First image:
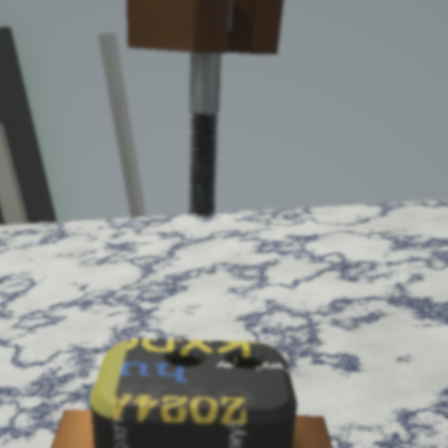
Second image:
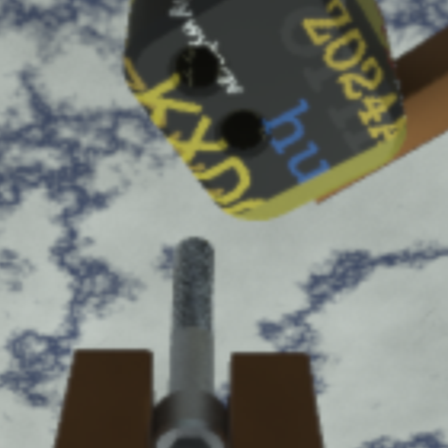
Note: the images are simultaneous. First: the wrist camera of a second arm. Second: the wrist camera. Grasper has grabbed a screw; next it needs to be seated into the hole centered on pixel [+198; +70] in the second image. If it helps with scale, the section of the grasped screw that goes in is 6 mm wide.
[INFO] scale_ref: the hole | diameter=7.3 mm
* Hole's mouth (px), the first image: (245, 359)
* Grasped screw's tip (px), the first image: (201, 214)
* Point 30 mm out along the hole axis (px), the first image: (255, 221)
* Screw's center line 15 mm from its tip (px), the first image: (203, 136)
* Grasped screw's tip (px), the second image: (194, 252)
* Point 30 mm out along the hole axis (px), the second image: (195, 181)
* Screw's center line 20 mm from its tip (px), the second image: (192, 346)
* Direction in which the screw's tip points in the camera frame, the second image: [0.00, -0.68, 0.74]
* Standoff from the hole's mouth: 29.4 mm
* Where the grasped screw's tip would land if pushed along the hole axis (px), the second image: (197, 140)
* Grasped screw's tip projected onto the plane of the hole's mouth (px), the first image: (198, 344)
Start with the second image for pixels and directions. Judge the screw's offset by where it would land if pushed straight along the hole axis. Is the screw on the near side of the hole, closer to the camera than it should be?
No
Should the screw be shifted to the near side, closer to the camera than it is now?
Yes
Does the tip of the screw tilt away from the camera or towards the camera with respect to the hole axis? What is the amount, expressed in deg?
0°
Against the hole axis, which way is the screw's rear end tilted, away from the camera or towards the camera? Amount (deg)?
0°
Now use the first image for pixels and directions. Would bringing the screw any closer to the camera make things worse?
No
